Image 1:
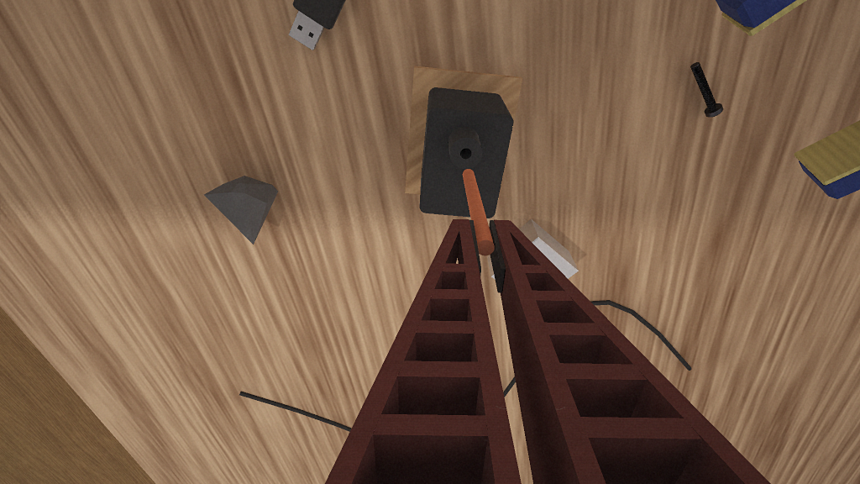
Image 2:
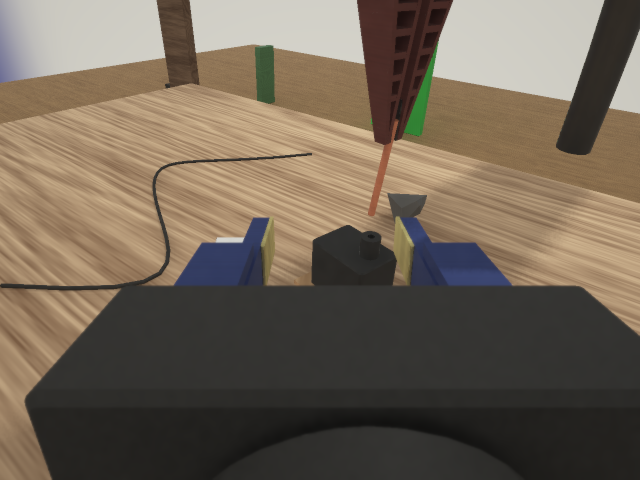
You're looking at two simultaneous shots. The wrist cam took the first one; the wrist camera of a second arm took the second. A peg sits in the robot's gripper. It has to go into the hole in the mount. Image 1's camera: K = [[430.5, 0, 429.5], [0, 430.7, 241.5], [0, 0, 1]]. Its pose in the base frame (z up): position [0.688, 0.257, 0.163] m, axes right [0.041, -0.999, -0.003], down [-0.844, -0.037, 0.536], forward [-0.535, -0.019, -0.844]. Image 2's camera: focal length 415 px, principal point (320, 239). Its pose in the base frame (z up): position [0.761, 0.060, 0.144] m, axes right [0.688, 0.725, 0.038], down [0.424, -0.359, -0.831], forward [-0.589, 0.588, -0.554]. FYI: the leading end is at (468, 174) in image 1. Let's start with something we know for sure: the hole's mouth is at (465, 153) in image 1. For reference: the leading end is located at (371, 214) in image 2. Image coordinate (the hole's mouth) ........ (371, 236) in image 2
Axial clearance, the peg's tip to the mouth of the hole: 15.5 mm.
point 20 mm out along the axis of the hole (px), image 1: (469, 173)

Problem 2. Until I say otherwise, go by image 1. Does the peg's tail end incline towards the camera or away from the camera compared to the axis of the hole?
towards

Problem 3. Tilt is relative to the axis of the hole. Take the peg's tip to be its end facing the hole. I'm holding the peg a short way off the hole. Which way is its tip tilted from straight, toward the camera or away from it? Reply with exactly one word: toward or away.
away
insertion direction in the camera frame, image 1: [0.00, -0.54, 0.84]
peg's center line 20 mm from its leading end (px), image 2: (378, 186)
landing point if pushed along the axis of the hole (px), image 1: (465, 158)
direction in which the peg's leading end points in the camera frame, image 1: [0.01, -0.43, 0.90]

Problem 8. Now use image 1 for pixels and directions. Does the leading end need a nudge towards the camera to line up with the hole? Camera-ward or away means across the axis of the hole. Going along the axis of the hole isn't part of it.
yes

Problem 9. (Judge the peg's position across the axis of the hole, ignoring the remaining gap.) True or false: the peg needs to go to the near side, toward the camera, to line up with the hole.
True
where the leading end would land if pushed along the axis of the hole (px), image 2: (368, 235)
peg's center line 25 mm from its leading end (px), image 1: (473, 197)
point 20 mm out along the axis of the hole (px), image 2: (374, 209)
